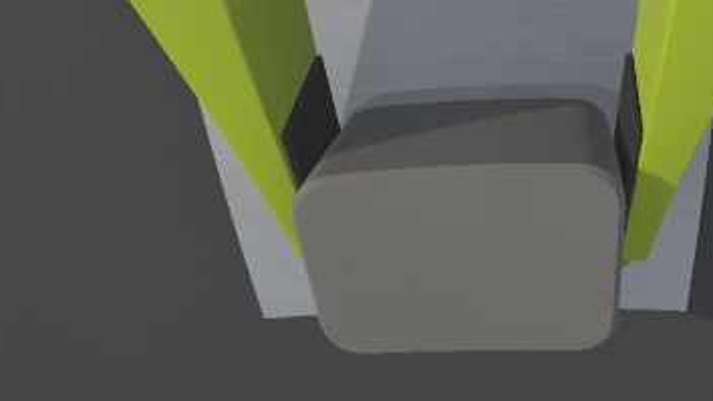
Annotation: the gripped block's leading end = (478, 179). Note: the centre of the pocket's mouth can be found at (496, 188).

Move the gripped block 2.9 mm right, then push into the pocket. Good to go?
Yes. It's already straight, so go ahead.
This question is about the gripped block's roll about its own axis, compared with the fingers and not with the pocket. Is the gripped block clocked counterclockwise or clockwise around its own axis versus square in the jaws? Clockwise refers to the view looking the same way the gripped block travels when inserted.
Counterclockwise
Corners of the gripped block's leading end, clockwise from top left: (345, 114), (605, 102), (599, 249), (370, 254)
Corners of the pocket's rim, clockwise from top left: (332, 98), (654, 87), (638, 280), (368, 283)
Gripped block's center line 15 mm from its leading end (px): (468, 225)
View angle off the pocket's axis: 25°
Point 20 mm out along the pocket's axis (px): (485, 251)
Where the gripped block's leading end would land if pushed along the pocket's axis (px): (479, 174)
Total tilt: 0°
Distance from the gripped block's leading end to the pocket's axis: 3.5 mm
